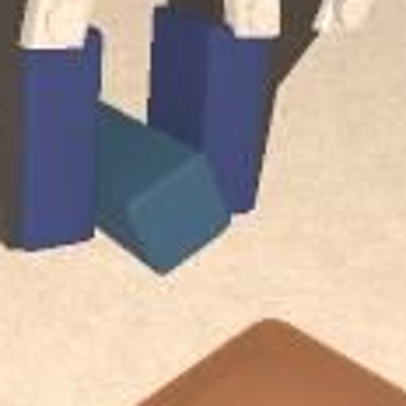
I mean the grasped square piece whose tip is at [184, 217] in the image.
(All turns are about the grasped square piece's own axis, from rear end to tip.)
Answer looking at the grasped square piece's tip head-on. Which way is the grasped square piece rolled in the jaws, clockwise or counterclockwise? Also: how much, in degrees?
27.6° counterclockwise
